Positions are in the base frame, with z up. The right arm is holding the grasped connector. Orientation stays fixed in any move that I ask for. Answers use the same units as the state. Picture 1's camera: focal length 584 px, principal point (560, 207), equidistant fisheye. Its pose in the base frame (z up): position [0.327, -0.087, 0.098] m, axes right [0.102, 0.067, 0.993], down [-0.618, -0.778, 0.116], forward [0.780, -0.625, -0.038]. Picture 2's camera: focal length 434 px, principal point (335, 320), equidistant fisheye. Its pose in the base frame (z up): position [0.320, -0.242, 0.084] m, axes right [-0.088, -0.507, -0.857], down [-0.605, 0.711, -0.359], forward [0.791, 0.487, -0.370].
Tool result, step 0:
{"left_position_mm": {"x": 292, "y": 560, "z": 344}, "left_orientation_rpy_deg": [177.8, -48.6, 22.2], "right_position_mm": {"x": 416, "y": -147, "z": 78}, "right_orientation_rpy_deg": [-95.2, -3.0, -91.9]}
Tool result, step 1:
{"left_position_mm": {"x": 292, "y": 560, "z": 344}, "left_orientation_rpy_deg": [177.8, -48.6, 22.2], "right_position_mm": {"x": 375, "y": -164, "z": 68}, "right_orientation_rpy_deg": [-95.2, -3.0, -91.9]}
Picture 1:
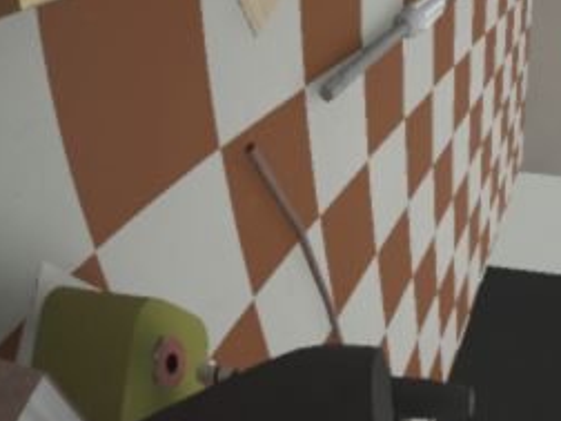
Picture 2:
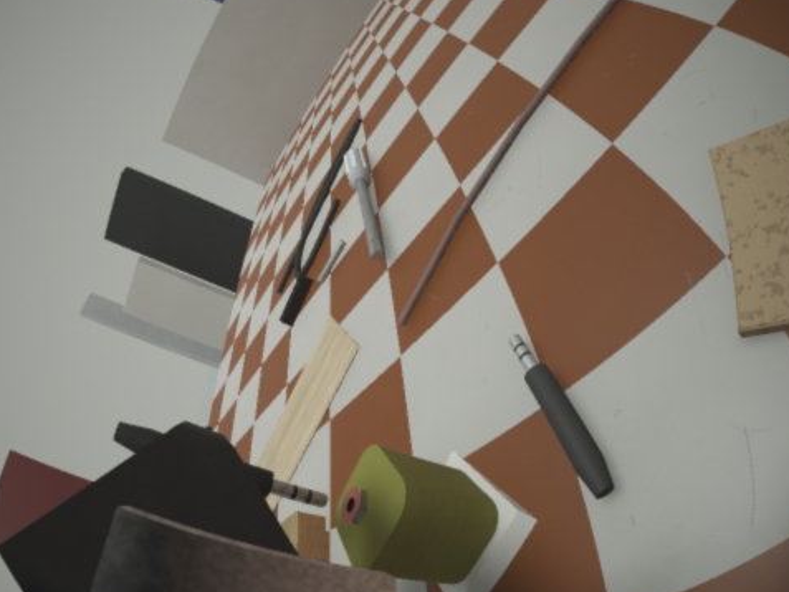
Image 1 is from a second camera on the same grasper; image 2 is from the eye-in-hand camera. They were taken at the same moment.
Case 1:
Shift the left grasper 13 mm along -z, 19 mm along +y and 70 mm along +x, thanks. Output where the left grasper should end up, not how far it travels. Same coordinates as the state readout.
{"x": 362, "y": 579, "z": 331}
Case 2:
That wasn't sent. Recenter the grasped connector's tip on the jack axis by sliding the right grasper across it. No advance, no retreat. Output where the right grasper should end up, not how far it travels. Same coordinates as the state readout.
{"x": 376, "y": -164, "z": 68}
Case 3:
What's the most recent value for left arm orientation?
[177.8, -48.6, 22.2]
